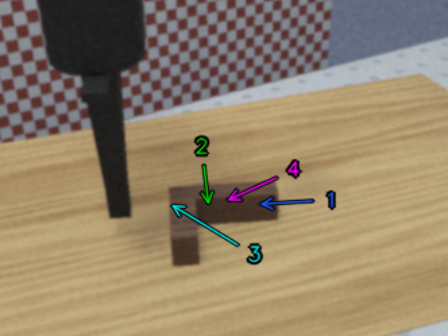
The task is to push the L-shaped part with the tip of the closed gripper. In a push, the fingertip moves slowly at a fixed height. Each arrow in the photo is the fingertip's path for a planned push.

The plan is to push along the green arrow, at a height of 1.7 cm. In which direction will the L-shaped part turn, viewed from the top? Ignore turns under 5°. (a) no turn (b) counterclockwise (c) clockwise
a
